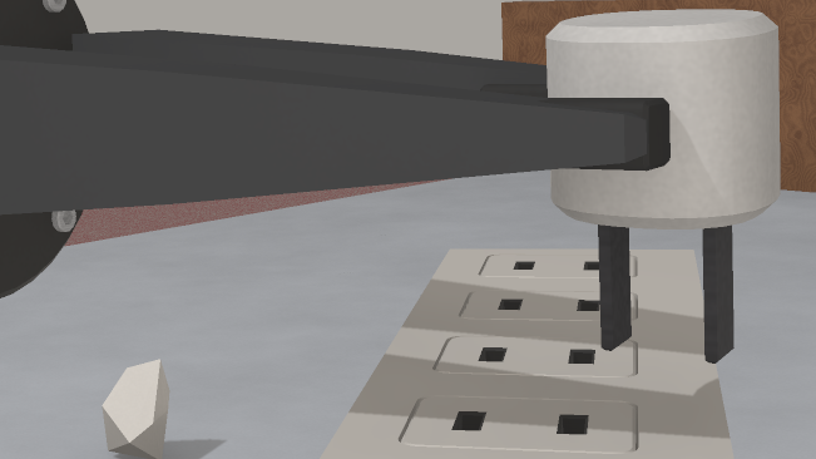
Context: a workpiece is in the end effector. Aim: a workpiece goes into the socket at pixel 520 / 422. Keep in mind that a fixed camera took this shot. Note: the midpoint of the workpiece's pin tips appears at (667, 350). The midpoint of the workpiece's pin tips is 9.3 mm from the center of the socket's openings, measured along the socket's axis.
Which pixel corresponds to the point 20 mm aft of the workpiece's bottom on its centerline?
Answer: (663, 189)
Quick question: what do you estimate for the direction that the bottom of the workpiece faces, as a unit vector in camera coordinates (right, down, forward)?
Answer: [0.06, 0.99, 0.13]
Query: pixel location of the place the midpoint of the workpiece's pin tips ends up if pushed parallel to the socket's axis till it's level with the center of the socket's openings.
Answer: (668, 425)
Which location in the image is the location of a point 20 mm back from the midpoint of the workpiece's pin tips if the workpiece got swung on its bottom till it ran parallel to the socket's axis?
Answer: (663, 188)
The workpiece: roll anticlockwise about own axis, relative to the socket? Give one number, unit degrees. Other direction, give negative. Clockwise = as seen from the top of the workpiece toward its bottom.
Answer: -20
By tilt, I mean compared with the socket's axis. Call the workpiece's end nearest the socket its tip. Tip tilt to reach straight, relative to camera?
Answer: 2° toward the camera.
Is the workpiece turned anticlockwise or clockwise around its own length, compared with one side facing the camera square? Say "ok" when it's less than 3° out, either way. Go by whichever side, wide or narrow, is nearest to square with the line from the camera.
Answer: clockwise
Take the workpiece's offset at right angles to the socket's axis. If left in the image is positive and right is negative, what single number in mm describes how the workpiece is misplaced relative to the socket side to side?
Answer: -18 mm
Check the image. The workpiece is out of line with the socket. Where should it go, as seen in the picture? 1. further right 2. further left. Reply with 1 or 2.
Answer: 2
